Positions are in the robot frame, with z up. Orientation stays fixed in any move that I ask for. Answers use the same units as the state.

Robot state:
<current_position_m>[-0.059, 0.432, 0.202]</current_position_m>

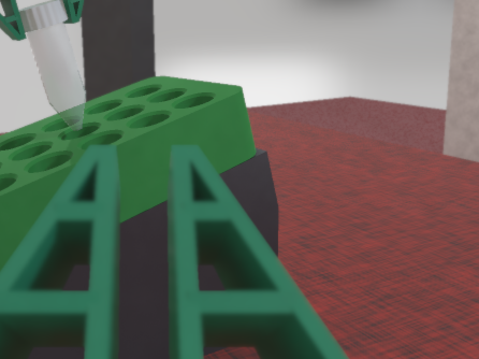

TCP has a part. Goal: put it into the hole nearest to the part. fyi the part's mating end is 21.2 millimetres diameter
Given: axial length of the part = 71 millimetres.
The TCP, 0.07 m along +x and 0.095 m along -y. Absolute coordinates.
[0.011, 0.337, 0.202]
